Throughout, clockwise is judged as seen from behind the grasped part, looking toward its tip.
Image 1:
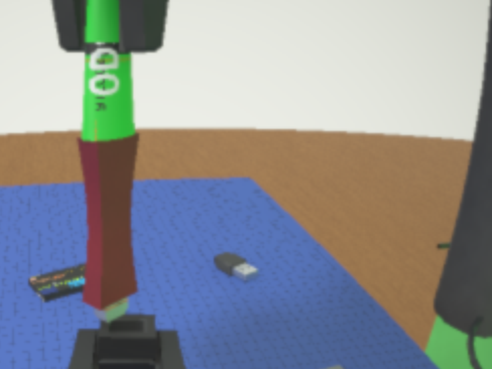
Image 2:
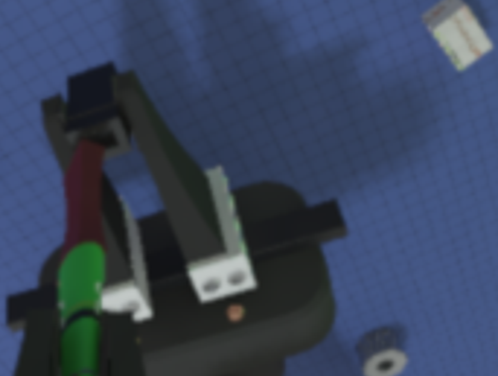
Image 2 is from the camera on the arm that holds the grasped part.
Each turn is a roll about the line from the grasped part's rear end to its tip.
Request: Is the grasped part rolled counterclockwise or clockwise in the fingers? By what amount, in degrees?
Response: 20° clockwise

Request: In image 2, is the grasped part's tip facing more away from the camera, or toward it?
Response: Away

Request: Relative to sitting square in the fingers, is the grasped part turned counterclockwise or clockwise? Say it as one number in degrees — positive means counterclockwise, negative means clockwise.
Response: -20
